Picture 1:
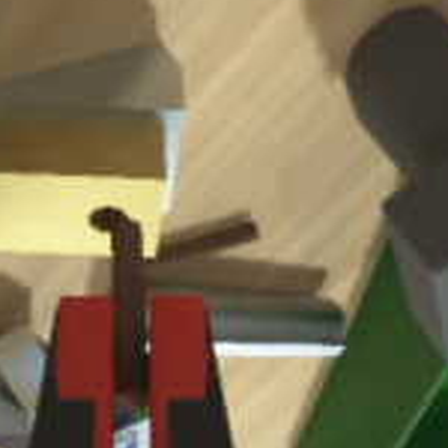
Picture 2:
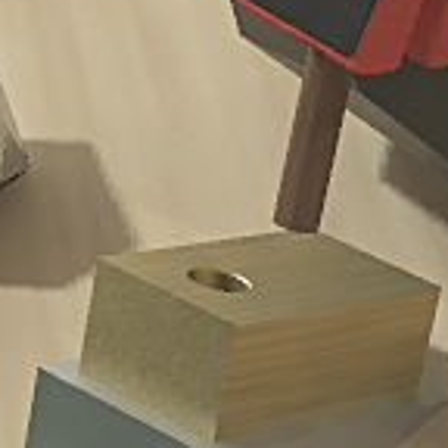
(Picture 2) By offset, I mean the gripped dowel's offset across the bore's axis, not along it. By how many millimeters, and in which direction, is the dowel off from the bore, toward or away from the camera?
7.7 mm toward the camera
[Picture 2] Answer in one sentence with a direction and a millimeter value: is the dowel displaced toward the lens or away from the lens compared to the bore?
It is displaced 7.7 mm toward the lens.
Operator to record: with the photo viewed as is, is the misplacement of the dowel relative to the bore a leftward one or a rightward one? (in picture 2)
Rightward
